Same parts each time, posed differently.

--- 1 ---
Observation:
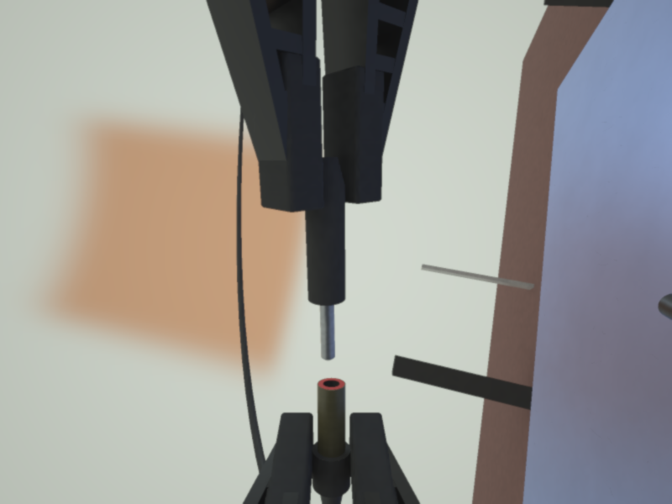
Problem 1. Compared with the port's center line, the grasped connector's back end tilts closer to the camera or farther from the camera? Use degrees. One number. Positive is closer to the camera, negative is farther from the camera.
10.6
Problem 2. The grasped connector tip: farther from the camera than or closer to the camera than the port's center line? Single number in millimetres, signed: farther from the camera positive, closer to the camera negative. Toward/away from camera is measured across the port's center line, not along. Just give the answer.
0.8
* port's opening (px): (331, 383)
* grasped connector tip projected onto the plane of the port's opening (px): (328, 382)

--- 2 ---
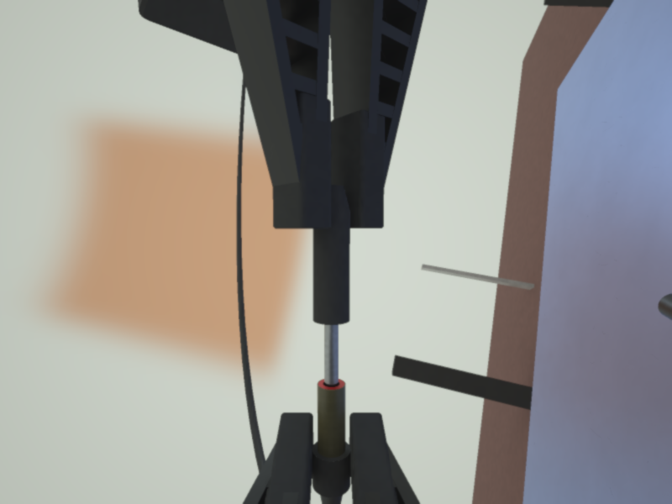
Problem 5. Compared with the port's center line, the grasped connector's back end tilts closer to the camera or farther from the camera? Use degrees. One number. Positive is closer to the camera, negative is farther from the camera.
0.0
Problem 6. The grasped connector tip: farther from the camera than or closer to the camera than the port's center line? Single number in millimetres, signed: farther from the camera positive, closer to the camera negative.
0.0
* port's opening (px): (331, 383)
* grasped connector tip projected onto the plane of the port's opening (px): (331, 383)

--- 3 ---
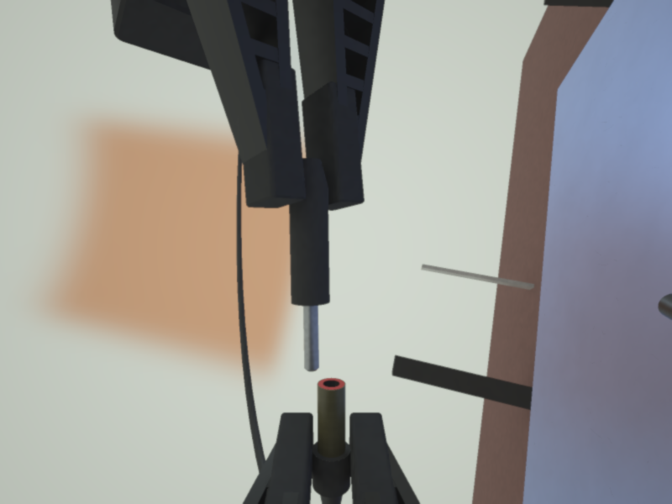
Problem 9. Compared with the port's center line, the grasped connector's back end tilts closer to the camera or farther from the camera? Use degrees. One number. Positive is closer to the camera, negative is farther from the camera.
-1.2
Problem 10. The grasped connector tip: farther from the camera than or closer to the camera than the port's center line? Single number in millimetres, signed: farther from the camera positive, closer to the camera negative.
-5.3
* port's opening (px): (331, 383)
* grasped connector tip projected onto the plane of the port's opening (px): (311, 392)

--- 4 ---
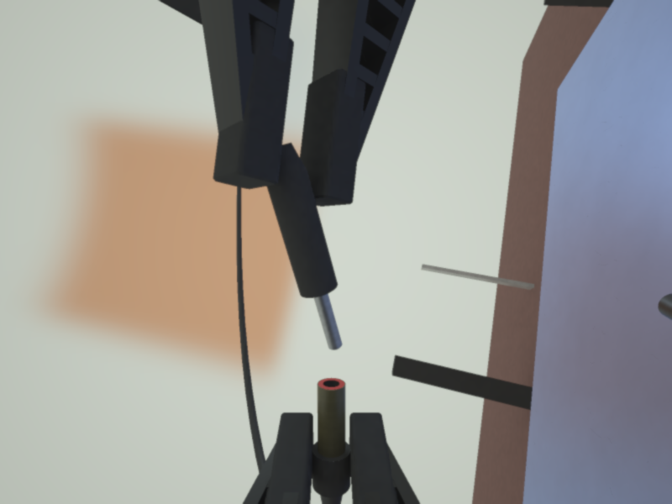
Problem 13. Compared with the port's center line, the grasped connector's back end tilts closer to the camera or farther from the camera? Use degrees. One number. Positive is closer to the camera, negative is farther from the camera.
13.6
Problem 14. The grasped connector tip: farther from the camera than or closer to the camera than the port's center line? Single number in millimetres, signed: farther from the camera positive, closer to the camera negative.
-1.6
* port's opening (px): (331, 383)
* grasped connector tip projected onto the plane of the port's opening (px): (335, 386)

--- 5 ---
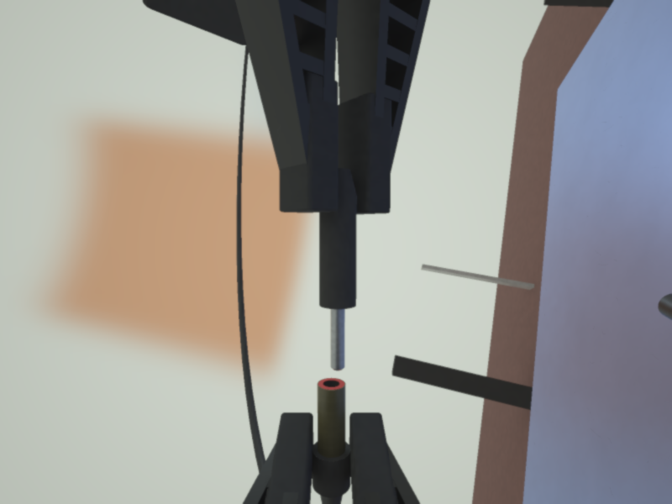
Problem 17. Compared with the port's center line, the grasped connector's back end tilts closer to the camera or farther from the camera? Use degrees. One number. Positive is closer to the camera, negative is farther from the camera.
0.0
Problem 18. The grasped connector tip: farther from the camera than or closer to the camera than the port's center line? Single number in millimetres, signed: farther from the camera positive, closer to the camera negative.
-0.3
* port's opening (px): (331, 383)
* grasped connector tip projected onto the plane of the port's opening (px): (337, 384)

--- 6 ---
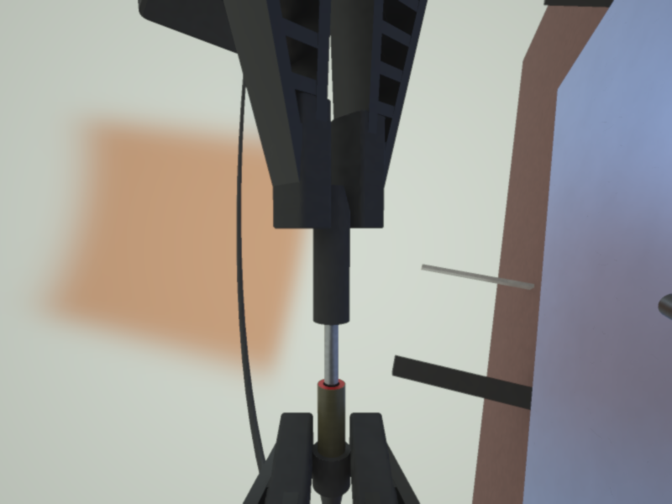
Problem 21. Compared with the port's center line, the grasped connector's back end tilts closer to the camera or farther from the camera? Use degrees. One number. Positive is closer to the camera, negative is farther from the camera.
0.0
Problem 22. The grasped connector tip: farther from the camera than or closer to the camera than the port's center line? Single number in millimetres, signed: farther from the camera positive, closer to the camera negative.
-0.2
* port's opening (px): (331, 383)
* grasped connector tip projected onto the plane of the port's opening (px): (331, 384)

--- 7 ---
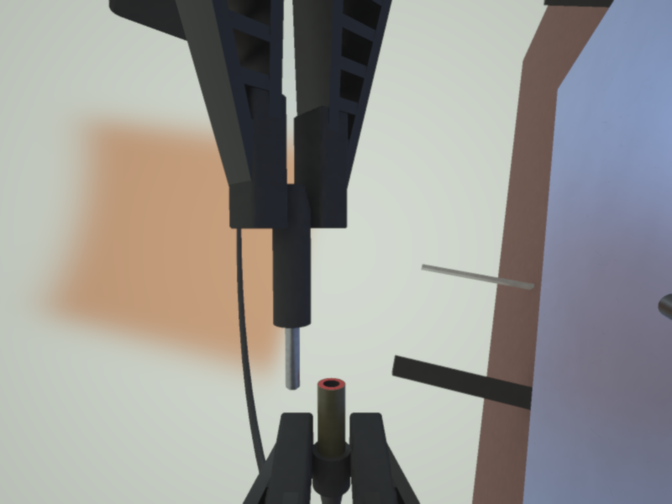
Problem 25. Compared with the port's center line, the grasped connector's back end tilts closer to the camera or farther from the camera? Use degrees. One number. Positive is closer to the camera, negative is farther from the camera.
0.0
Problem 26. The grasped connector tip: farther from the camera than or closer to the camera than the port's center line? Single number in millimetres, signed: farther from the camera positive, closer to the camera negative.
-2.4
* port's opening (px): (331, 383)
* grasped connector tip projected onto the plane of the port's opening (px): (292, 388)

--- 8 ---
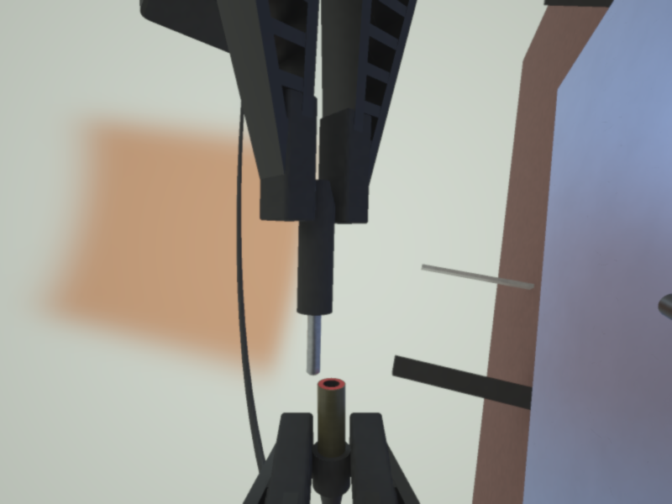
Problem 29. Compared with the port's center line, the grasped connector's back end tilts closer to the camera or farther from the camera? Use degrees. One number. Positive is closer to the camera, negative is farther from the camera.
-1.0
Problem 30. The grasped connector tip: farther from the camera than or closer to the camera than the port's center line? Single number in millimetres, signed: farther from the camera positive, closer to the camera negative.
2.3
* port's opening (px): (331, 383)
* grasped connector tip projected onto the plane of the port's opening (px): (313, 380)
